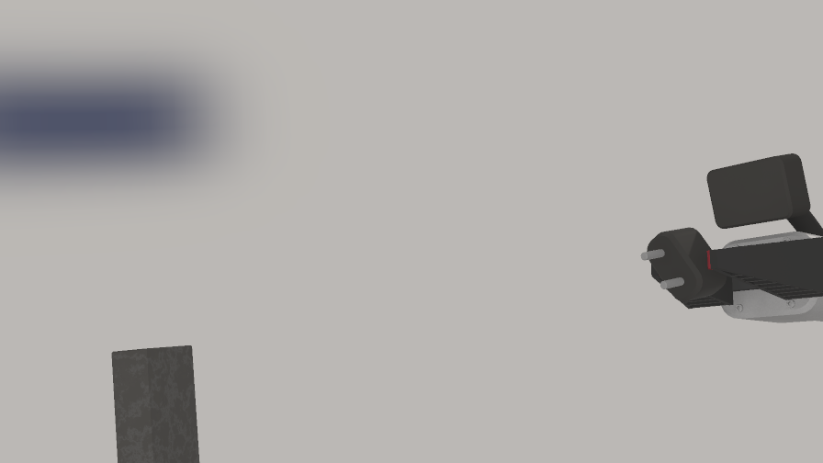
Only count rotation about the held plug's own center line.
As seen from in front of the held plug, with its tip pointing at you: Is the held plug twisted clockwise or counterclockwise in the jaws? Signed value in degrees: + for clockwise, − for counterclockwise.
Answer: -29
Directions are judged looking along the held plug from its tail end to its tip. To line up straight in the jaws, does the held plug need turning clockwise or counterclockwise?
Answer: Counterclockwise
